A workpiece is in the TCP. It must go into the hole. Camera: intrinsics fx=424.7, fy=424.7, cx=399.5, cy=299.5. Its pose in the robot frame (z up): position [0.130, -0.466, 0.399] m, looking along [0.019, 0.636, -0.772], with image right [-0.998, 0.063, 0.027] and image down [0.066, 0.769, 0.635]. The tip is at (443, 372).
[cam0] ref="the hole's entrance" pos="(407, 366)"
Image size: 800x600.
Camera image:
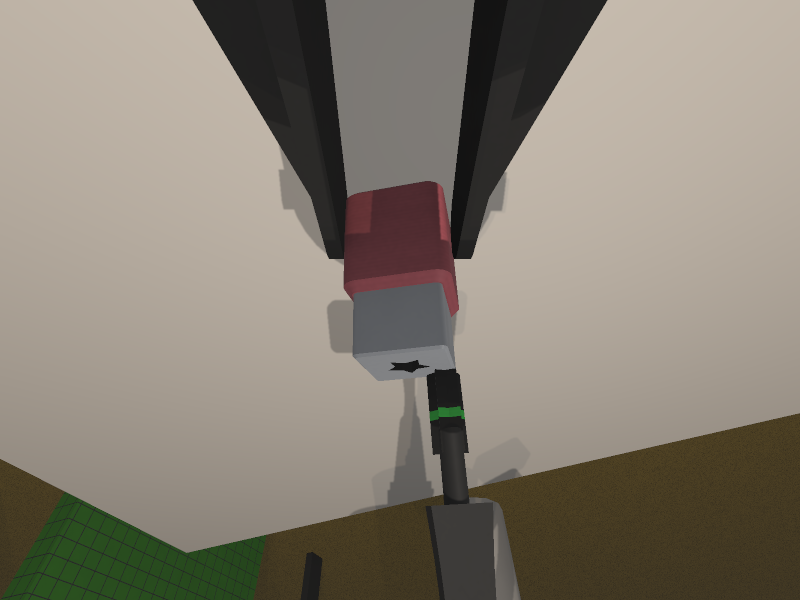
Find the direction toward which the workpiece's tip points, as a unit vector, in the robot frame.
[0.00, -0.41, -0.91]

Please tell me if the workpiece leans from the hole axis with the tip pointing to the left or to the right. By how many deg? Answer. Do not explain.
1.0° left

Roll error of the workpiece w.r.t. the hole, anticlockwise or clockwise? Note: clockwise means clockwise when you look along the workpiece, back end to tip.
Clockwise

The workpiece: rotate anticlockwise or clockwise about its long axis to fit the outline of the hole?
Anticlockwise

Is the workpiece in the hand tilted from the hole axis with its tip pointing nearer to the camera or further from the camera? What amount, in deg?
0.2° further

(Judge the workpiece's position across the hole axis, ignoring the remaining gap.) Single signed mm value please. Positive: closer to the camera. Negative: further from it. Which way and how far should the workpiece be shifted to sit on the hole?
4

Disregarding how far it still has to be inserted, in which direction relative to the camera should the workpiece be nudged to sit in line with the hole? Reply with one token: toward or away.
toward
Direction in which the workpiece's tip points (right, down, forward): [-0.05, -0.90, 0.44]

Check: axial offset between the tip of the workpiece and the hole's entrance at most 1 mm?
Yes
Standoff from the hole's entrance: 0 mm
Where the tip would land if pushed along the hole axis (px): (443, 371)
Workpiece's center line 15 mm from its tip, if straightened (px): (452, 477)
